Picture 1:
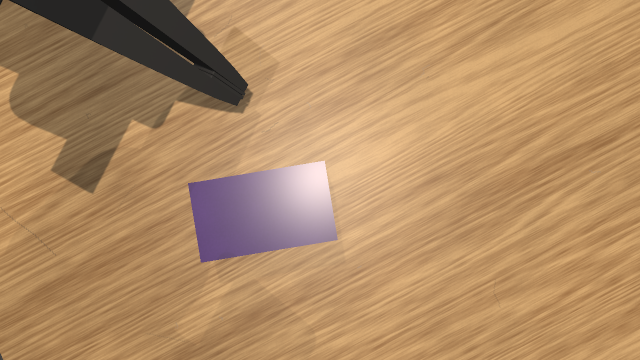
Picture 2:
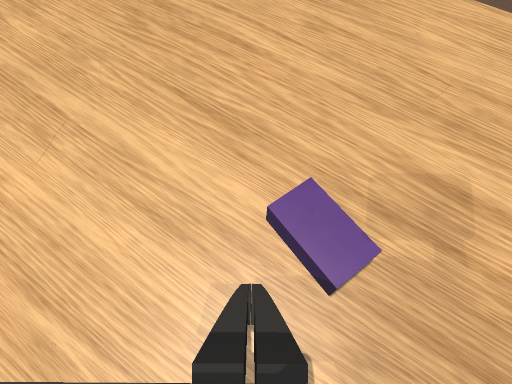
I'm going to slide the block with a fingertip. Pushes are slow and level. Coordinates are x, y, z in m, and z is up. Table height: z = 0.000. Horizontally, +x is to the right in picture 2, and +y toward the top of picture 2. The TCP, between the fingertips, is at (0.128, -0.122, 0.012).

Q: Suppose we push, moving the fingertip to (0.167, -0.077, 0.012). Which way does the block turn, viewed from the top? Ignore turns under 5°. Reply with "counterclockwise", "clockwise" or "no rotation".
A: clockwise

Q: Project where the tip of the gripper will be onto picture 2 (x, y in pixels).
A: (316, 218)

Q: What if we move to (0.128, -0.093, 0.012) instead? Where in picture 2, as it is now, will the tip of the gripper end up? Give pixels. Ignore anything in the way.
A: (251, 242)
